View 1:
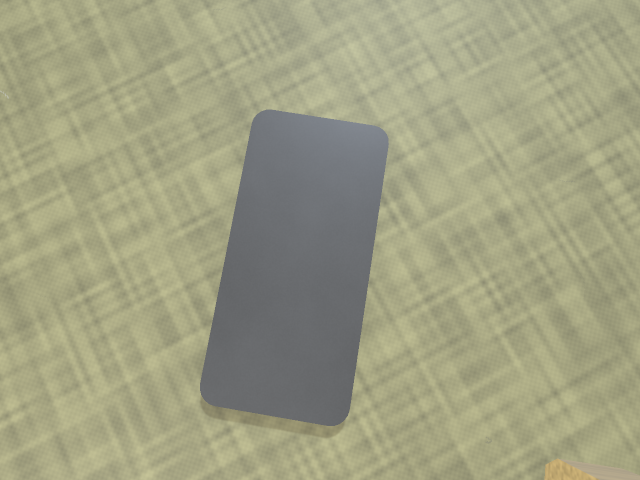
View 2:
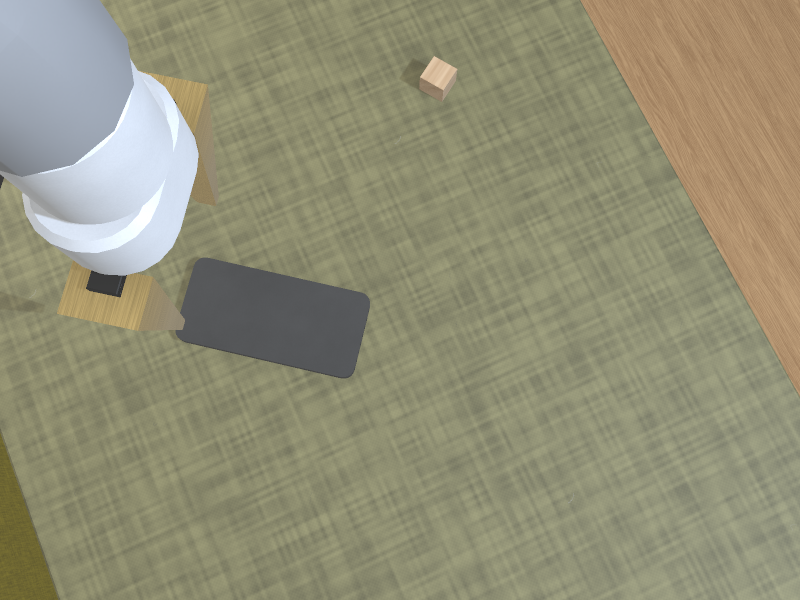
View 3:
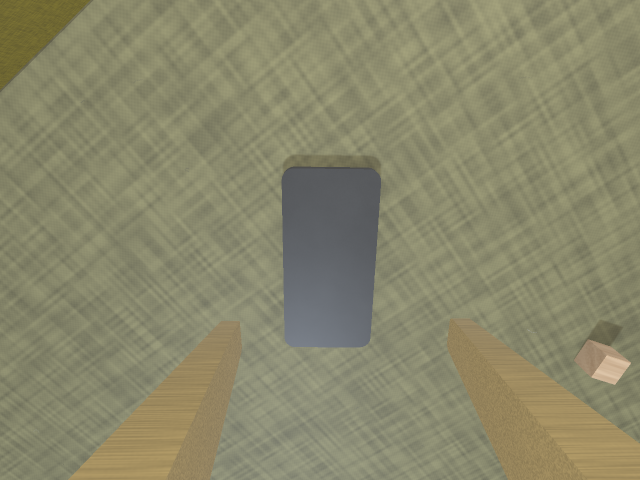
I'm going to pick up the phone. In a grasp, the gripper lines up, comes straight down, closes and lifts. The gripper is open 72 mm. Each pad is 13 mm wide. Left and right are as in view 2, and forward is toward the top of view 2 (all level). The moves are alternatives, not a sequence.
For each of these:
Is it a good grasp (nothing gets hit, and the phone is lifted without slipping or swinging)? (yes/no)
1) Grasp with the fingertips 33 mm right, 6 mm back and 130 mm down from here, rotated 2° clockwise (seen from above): no
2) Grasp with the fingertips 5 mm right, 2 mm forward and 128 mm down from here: no
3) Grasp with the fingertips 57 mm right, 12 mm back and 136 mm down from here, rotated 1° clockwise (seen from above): yes
